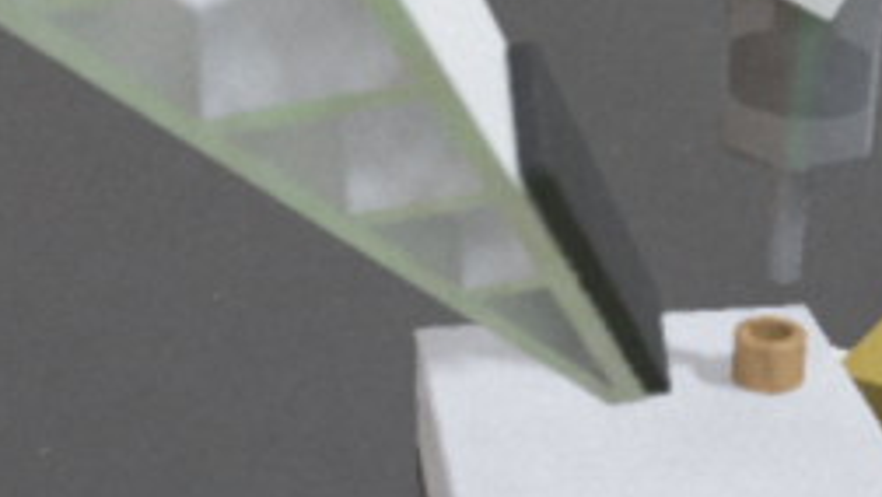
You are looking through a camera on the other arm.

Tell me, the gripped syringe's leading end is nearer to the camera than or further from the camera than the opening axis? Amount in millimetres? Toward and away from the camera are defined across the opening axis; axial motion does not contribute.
further, 1.3 mm
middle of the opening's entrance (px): (770, 330)
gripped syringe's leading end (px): (782, 276)
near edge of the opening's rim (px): (770, 341)
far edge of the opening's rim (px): (771, 320)
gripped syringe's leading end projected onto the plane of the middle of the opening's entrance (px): (778, 327)
